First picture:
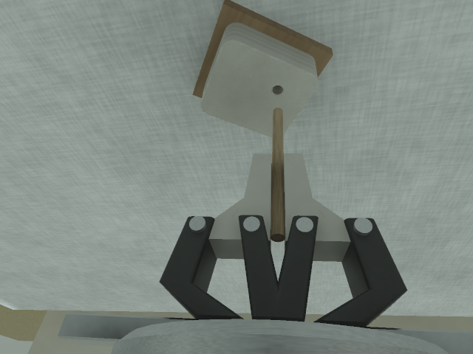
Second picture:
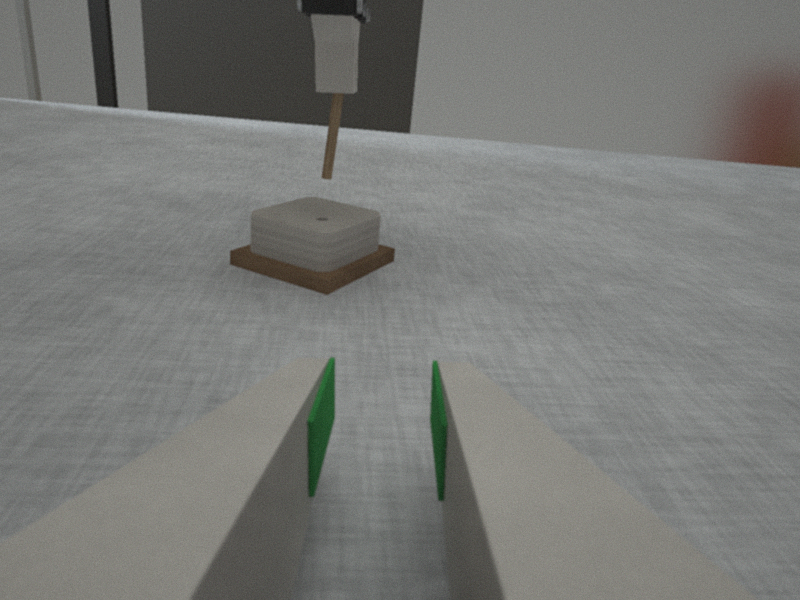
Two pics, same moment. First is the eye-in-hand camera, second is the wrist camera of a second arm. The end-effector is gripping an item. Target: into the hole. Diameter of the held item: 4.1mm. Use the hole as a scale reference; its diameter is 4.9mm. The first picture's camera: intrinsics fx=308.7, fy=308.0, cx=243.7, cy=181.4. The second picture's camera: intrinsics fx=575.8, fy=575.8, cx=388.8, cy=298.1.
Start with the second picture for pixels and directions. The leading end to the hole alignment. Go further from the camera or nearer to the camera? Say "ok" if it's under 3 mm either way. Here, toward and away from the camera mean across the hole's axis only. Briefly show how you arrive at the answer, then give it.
The second picture: leading end at (326, 178), hole at (321, 218)
The first picture: leading end at (277, 111), hole at (277, 90)
Let g be the gap along the axis, d the offset away from the second picture's camera, and s the offset to the right in the second picture
s ≈ 1.2 mm
In the second picture it looks 16.3 mm out along the axis: 0.96 g + 0.26 d = 16.3
In the first picture it looks 0.1 mm across the axis (right is positive): -0.99 d - 0.12 s = 0.1
Solving: g = 17.0 mm, d = -0.2 mm
Answer: ok
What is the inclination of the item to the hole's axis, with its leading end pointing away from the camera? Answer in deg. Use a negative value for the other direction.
+1
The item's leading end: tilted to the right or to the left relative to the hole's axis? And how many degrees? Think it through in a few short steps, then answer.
Leading end at (326, 178)
30 mm back along its center line: (337, 101)
If it were straight, that would be at (330, 100)
The difference has a component of 6.9 px to the right
At about 2.61 px/mm, that's 6.9 / 2.61 = 2.6 mm
Its rear end leans asin(2.6 / 30) = 5° that way, so its leading end points to the left
Answer: left, 5°
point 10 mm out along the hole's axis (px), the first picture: (277, 104)
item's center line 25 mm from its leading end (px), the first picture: (277, 149)
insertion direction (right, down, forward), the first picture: [0.07, -0.77, 0.63]
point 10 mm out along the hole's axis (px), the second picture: (322, 195)
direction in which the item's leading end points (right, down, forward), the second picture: [-0.18, 0.91, 0.38]
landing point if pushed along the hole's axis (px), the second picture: (324, 219)
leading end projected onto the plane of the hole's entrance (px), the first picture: (277, 88)
